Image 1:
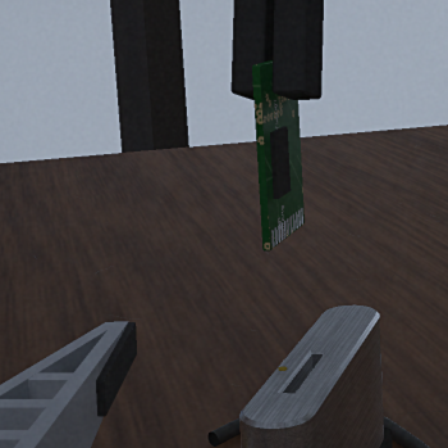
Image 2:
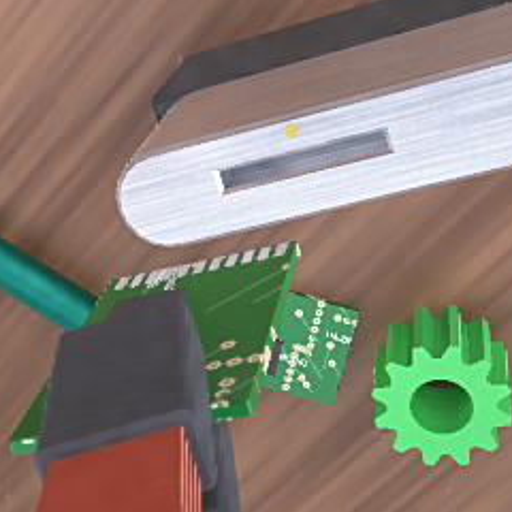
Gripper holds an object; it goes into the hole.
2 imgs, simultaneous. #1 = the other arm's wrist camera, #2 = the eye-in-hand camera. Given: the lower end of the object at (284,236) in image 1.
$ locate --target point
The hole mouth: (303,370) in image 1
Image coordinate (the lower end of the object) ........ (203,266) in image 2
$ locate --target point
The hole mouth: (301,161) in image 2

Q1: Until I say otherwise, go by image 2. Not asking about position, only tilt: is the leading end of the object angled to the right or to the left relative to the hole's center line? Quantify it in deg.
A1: 0.2 degrees right
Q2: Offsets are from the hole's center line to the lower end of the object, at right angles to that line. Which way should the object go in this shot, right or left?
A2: It should go right.
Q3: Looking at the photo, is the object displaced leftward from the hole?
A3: Yes
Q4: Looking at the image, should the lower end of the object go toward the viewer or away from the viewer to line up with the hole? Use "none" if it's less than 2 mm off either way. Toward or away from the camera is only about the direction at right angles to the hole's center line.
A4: Toward
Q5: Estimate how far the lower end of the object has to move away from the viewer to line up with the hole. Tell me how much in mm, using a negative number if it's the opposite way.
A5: -5.3
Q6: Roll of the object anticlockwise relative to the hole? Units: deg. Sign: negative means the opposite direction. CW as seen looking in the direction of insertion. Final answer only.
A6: -1.0
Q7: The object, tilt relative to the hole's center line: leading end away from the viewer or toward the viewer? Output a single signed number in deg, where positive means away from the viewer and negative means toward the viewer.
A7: 0.2
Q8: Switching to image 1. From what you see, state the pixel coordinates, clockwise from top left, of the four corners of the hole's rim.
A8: (312,351), (323,351), (293,392), (280,391)
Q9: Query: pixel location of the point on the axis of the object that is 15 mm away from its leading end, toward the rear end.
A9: (281,167)
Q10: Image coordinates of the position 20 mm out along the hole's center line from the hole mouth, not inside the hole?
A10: (298,285)
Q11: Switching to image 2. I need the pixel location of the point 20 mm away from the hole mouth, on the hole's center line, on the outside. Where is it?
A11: (284,210)
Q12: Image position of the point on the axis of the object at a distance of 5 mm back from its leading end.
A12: (195,283)
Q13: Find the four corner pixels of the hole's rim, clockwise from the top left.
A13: (217,173), (383,131), (388,149), (223,190)
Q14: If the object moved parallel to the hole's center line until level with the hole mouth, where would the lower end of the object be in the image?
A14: (245,176)
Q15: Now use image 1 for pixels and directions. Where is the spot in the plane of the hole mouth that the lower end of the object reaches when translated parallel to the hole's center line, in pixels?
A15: (292,384)
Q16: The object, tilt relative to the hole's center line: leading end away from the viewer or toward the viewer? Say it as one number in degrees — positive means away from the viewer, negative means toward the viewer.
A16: -0.1
